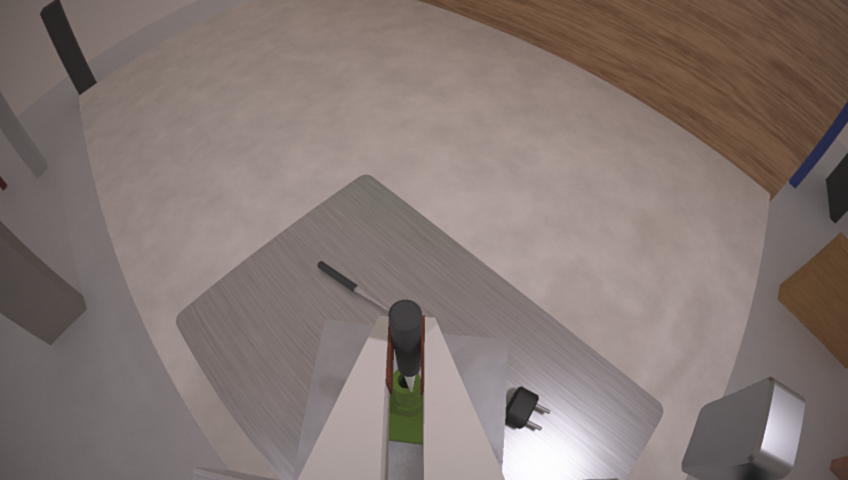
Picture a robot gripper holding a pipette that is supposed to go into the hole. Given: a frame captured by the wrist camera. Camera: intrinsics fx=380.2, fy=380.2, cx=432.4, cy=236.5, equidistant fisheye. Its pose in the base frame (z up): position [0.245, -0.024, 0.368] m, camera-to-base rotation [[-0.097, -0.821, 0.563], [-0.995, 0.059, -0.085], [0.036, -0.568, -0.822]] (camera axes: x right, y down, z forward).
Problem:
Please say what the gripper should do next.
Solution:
Move the pipette 3.4 mm to the left and 9.8 mm toward the top of the picture. Then guide it straight in.
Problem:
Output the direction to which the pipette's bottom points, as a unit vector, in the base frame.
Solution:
[0.00, 0.00, -1.00]
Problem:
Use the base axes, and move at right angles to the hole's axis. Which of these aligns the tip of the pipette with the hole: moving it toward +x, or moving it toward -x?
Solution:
+x
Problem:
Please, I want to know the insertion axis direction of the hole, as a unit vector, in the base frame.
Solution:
[0.00, 0.00, -1.00]
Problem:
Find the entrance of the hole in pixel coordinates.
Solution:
(406, 380)
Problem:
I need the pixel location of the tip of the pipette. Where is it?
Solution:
(411, 390)
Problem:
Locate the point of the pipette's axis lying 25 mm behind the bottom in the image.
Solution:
(410, 380)
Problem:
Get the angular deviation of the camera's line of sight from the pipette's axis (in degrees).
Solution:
12
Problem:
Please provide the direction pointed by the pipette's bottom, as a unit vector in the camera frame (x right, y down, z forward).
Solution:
[-0.04, 0.57, 0.82]
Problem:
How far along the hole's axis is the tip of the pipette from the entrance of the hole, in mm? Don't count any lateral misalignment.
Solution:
Can't tell exactly from nearly end-on: roughly 6 to 29 mm. A side view would settle it.
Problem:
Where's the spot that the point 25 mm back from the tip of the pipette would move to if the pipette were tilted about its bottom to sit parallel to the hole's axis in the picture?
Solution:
(410, 380)
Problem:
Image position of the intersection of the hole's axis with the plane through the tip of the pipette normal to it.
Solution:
(405, 372)
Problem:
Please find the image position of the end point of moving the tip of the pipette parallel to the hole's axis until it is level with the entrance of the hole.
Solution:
(411, 397)
